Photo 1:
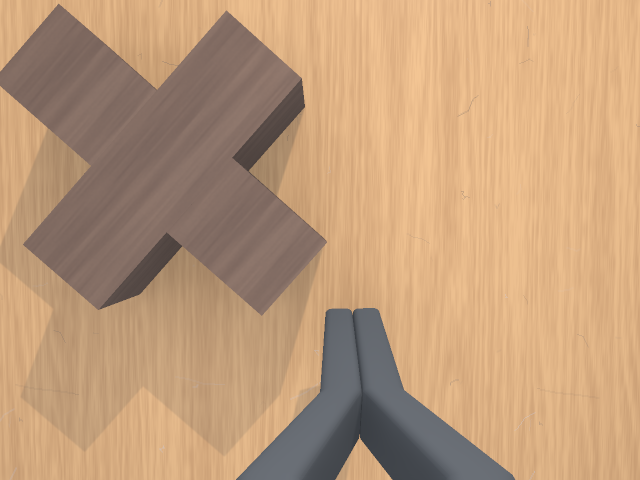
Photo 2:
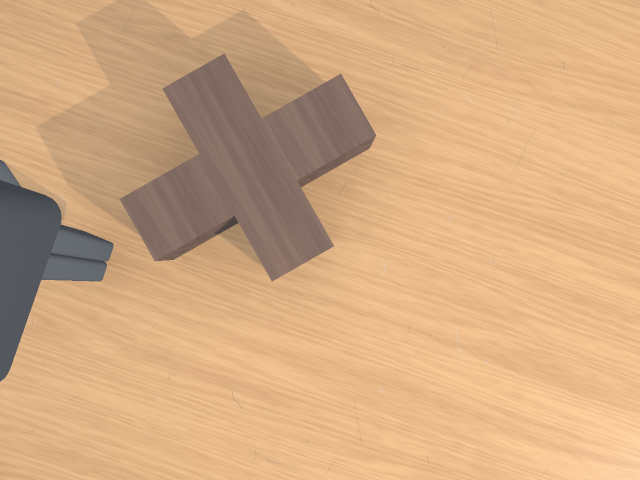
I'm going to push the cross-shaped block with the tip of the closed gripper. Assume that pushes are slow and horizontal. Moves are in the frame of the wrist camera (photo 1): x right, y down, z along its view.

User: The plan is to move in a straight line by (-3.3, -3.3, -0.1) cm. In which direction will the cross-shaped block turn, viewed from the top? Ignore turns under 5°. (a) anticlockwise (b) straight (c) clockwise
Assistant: b
